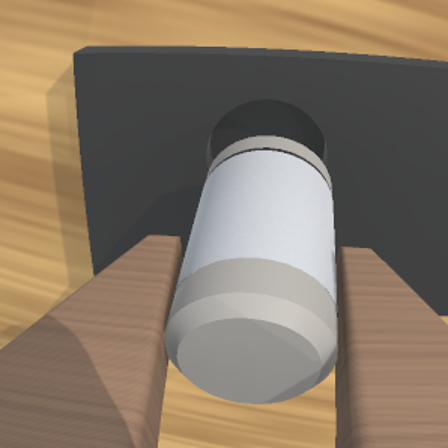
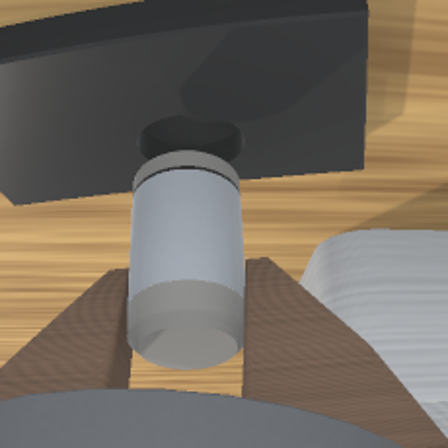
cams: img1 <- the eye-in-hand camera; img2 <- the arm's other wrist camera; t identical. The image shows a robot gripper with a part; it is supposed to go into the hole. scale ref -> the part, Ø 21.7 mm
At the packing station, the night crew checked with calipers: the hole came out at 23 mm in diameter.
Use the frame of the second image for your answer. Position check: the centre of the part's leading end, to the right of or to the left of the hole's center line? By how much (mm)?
left, 0.9 mm
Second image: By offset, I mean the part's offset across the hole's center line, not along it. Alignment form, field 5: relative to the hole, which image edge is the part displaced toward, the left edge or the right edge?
Left edge
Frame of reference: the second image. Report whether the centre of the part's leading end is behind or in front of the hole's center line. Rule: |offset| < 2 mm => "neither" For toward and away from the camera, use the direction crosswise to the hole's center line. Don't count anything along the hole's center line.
neither
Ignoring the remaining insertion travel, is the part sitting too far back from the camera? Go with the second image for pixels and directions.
No.
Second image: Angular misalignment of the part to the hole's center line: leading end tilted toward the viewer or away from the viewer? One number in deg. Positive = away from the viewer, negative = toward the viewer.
11
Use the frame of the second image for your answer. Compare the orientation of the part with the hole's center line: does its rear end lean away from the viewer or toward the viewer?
toward
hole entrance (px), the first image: (266, 157)
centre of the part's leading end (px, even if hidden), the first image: (269, 184)
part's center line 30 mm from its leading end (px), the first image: (254, 312)
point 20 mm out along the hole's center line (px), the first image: (264, 203)
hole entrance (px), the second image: (191, 143)
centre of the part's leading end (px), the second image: (186, 178)
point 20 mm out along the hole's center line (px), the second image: (191, 228)
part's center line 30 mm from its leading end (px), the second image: (187, 305)
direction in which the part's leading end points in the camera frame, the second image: [-0.06, -0.87, 0.49]
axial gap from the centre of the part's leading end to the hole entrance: 9.2 mm
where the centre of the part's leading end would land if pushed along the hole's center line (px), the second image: (186, 140)
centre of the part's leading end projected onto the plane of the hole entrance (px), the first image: (270, 164)
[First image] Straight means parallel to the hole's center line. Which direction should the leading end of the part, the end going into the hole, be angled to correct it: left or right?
left
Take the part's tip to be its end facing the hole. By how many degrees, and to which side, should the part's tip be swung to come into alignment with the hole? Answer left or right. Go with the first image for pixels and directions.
2 degrees, left
